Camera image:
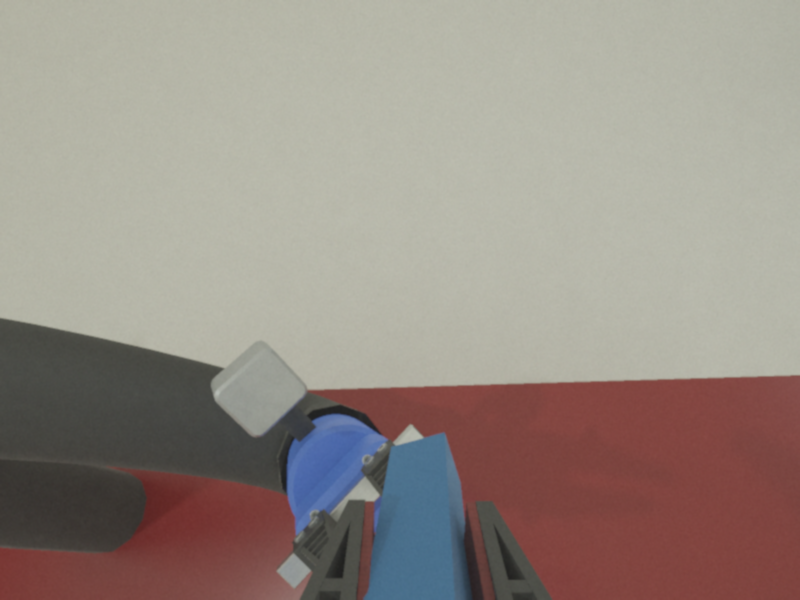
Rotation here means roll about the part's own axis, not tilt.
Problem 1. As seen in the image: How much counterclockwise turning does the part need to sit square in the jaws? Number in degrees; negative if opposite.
-18
